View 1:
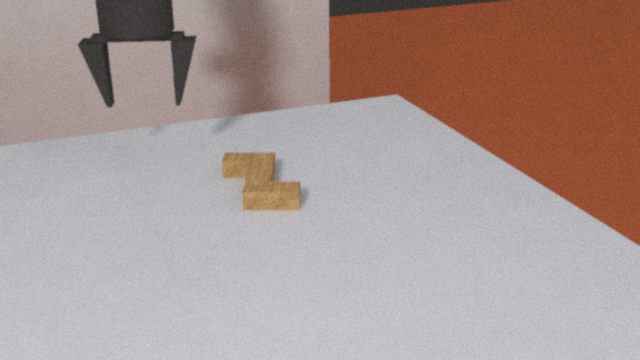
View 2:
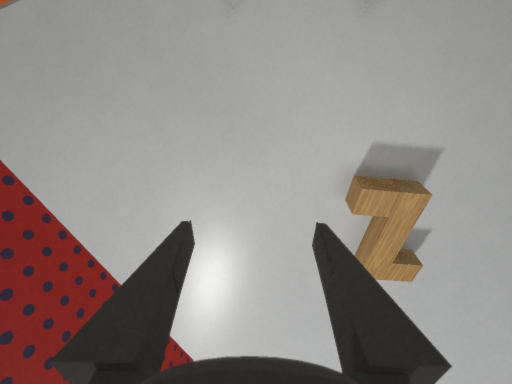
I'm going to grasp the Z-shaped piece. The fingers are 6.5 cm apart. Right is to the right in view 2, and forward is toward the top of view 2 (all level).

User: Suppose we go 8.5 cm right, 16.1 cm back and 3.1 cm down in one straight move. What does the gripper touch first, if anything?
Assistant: Nothing
